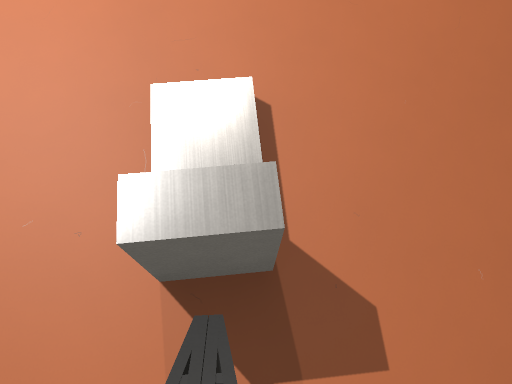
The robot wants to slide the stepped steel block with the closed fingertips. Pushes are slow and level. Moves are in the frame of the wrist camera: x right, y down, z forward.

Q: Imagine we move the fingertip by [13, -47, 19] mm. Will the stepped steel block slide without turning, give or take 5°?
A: No.
